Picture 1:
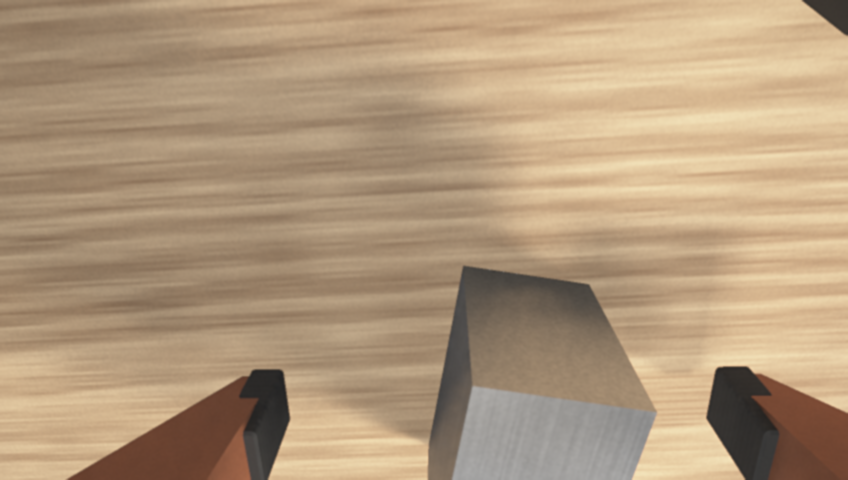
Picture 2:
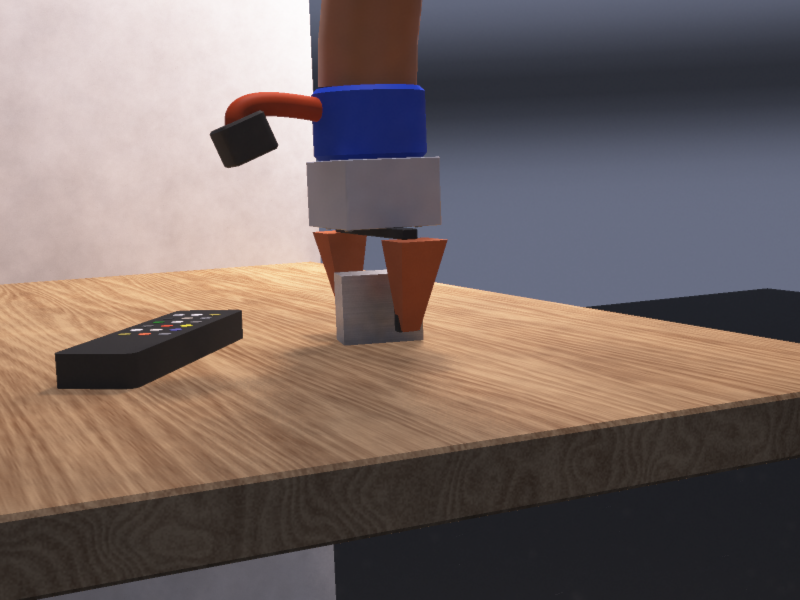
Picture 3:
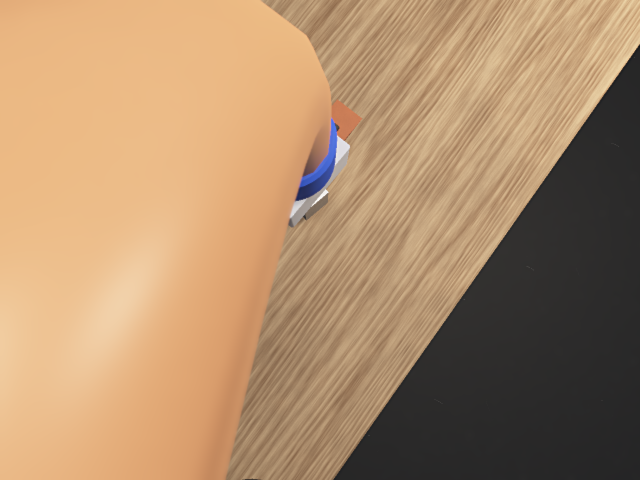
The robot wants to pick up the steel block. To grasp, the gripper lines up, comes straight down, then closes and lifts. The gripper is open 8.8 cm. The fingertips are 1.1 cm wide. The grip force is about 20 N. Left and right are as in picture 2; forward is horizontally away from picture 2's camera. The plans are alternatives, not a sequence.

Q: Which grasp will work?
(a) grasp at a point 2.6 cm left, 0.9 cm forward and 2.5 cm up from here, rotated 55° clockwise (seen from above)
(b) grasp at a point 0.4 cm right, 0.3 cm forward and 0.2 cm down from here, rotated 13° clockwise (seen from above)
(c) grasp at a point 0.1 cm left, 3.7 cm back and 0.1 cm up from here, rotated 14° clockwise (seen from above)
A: (b)

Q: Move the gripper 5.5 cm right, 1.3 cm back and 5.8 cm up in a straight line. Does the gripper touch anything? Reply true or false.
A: false

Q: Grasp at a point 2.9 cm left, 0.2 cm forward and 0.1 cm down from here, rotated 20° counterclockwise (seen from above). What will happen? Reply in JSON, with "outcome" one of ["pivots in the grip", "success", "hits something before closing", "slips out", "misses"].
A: {"outcome": "slips out"}

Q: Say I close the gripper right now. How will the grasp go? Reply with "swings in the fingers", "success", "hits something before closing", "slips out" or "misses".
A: success

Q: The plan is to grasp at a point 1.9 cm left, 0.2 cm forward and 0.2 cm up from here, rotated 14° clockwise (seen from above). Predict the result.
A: It's held firmly, and lifts cleanly.

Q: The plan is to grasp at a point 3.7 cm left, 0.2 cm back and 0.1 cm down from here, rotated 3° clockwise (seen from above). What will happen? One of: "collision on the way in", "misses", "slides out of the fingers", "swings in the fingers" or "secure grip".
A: misses
